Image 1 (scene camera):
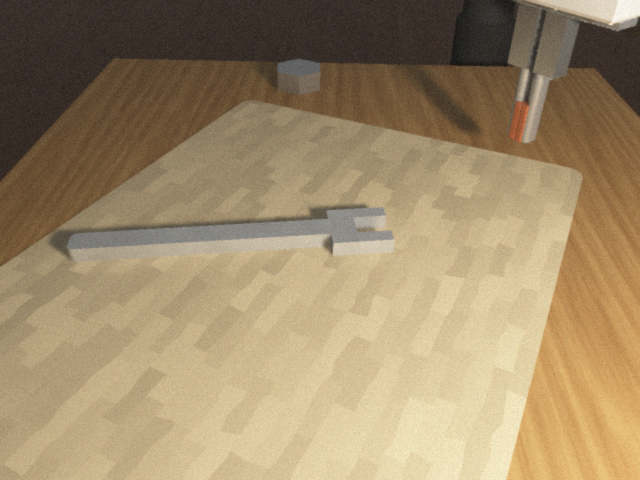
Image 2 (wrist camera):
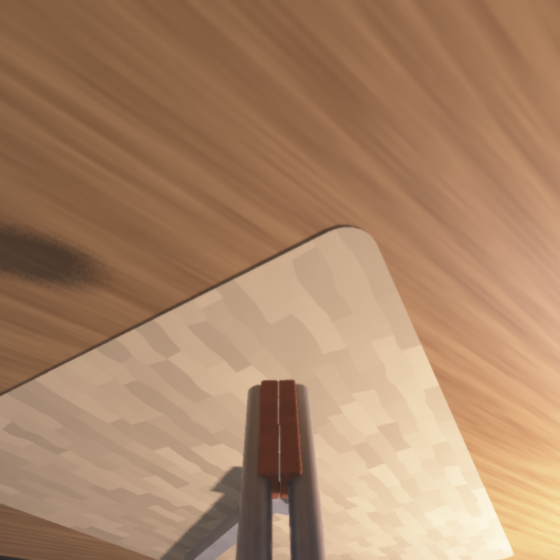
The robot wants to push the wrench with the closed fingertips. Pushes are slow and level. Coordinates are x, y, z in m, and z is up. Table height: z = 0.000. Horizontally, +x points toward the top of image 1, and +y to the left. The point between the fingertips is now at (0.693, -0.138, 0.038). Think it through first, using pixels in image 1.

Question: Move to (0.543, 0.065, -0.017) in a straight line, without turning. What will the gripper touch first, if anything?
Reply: Path of the gripper's tip: (520, 137) to (295, 291)
Height above the table: 0.038 m to -0.017 m
After 0.152 m, a finger hits the wrench at (385, 214).
Answer: The wrench
